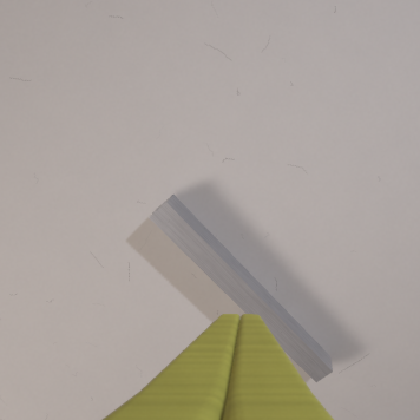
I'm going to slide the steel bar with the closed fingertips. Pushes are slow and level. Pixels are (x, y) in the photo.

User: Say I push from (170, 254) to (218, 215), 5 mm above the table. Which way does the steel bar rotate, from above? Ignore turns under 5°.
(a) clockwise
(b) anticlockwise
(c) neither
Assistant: a
